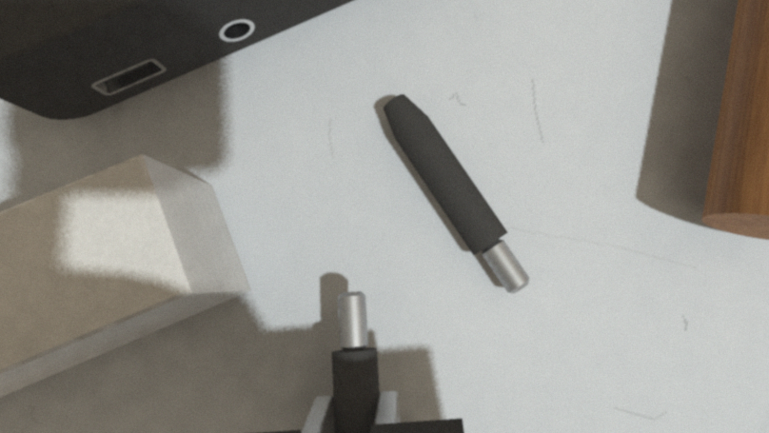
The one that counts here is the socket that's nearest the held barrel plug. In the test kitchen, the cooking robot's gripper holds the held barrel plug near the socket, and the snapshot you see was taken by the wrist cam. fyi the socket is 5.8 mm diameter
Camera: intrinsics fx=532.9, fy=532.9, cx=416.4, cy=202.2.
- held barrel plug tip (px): (351, 292)
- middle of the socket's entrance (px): (237, 30)
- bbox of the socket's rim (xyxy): [223, 22, 250, 38]
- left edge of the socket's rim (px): (224, 35)
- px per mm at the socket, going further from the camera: 2.6
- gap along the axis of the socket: 61 mm
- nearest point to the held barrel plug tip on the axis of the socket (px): (351, 292)
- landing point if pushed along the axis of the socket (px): (235, 27)
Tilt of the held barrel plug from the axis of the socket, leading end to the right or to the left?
right
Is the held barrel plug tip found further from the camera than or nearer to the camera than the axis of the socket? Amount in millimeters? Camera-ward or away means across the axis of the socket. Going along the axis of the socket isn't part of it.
nearer, 1 mm
